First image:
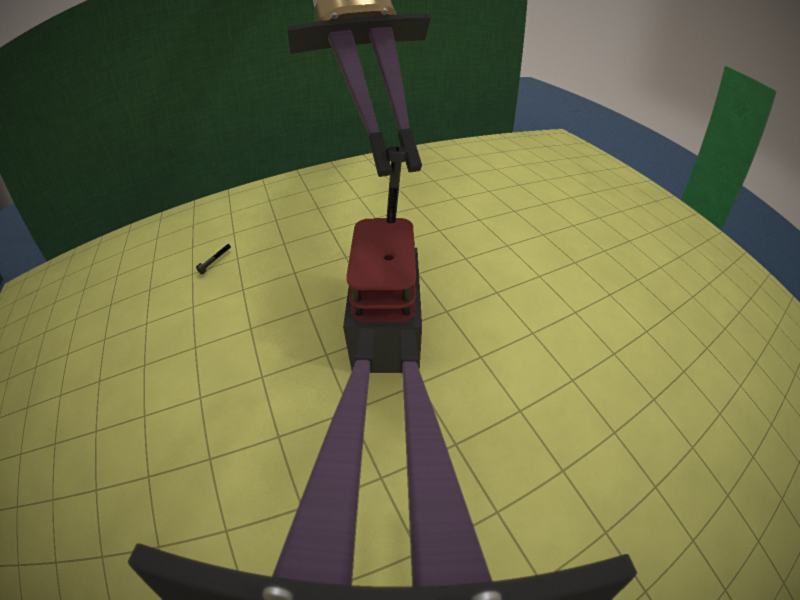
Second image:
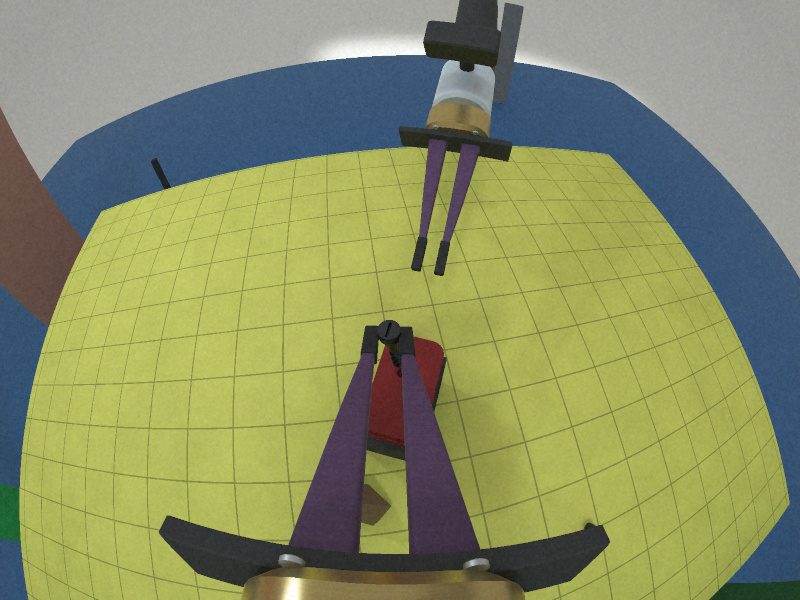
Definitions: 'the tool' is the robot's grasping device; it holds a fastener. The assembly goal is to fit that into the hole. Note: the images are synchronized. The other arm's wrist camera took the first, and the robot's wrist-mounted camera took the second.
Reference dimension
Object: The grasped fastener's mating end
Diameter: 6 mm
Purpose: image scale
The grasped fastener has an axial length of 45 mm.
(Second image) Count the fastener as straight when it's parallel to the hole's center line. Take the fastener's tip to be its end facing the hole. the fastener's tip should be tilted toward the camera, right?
yes
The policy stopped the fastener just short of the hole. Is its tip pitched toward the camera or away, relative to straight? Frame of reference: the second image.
Its tip is pitched away from the camera.
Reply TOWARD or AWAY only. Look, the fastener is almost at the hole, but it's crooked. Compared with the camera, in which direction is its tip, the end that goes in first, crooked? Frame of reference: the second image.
AWAY
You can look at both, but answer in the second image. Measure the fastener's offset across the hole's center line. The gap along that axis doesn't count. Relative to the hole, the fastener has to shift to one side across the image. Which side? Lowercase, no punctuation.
right
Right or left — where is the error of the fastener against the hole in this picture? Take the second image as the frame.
Left
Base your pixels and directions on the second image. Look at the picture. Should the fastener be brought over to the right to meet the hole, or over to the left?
right
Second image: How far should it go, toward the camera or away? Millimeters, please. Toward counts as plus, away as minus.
-3 mm
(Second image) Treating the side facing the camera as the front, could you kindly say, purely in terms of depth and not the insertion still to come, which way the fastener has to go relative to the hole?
Toward the back
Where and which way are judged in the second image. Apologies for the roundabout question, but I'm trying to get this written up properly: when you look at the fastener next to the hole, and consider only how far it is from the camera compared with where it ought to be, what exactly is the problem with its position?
It's too close to the camera
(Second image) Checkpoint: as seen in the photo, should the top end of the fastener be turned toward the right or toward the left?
right
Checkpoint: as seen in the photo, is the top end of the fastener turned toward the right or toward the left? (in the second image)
left
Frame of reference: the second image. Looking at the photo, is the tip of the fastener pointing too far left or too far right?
It's pointing too far right.
